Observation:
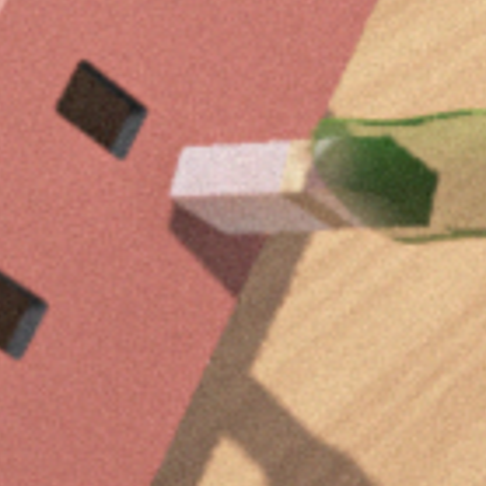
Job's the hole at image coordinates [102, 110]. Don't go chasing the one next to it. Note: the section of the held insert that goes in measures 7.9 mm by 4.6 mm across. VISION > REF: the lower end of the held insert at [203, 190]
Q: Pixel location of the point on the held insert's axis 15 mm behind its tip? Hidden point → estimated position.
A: [347, 184]

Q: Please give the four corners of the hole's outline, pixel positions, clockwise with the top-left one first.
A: [81, 55], [150, 109], [123, 163], [52, 110]

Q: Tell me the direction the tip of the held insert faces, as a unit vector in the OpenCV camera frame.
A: [-0.83, 0.11, 0.54]

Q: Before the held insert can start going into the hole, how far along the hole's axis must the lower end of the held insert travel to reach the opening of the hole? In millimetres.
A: 2.5 mm

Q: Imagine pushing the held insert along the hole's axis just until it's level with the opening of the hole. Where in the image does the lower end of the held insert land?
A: [184, 189]

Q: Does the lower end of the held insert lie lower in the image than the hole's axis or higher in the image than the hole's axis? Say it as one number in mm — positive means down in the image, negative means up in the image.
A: 5.9

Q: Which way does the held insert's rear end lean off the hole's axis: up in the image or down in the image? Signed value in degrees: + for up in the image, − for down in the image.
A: 6

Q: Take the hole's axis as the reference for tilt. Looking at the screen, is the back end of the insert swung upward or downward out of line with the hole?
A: upward

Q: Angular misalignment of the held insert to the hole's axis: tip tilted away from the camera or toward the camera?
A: Toward

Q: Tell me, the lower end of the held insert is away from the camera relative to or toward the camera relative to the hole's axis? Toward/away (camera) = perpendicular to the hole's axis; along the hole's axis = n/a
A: Away

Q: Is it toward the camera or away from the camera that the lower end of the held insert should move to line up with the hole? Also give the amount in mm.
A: 9.3 mm toward

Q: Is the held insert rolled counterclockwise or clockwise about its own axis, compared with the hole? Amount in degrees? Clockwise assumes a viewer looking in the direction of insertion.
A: 6° counterclockwise

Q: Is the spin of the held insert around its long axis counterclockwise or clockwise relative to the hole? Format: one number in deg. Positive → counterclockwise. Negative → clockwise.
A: 6
